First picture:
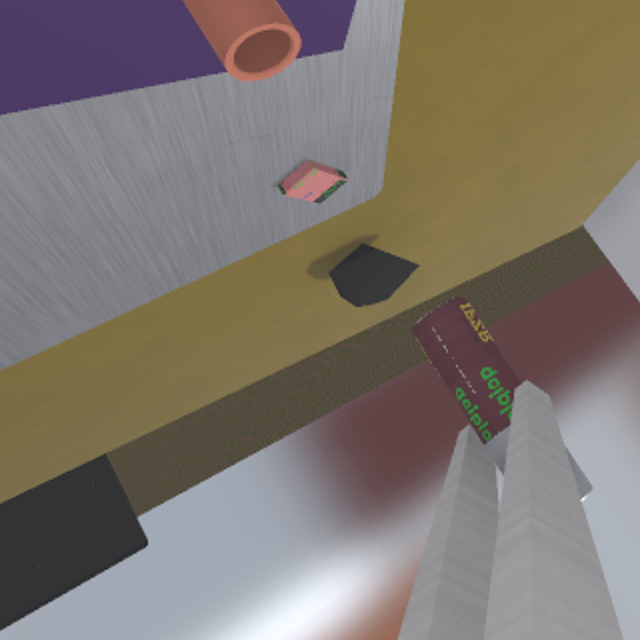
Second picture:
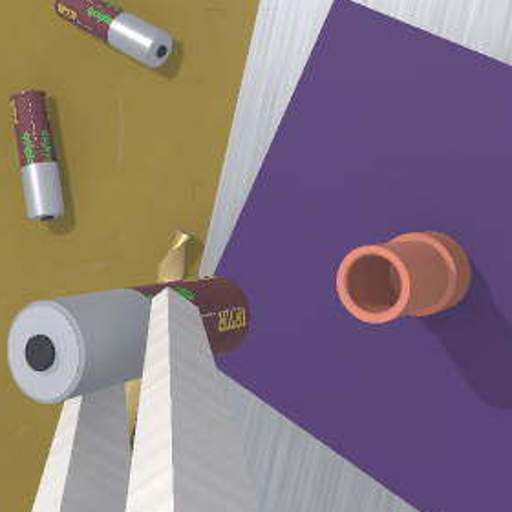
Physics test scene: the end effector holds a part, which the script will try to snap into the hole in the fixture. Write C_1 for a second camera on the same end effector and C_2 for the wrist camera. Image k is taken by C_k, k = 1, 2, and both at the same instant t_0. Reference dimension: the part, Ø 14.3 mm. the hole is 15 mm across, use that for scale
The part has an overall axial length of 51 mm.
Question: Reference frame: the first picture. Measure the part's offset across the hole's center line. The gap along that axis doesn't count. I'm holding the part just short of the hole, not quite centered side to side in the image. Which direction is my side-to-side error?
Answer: Rightward.

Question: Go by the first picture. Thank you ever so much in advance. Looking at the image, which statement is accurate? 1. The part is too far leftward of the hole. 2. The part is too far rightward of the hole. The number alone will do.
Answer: 2

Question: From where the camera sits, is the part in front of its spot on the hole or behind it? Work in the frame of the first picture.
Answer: behind

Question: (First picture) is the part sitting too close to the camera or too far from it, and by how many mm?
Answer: too far from the camera, 1 mm
